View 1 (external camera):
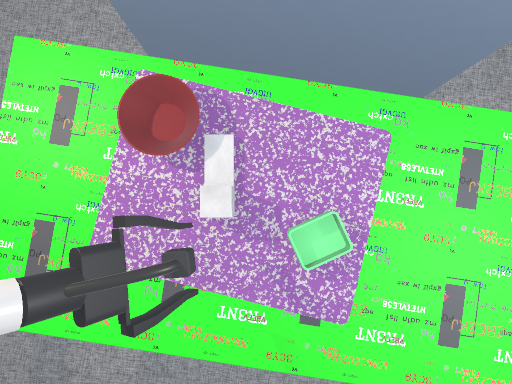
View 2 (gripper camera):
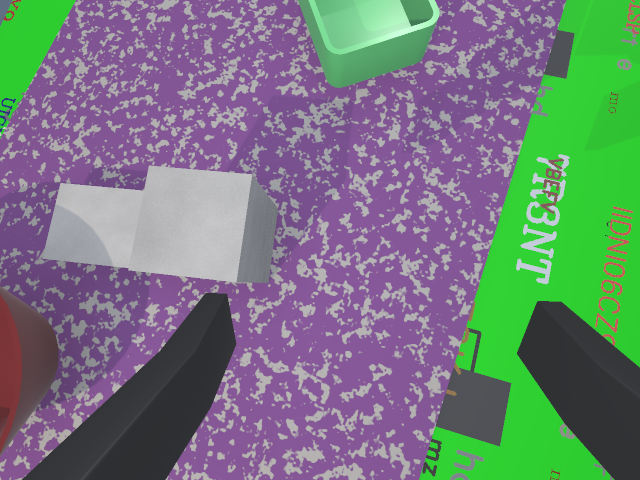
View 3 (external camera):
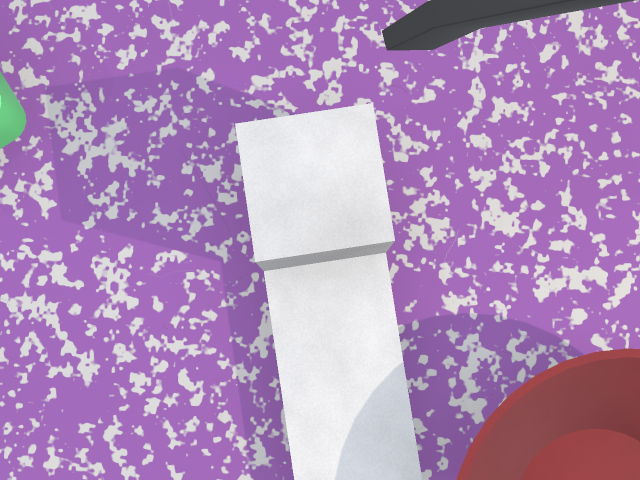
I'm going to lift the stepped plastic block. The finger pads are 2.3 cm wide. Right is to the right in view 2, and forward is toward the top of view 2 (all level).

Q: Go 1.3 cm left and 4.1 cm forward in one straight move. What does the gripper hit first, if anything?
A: Nothing
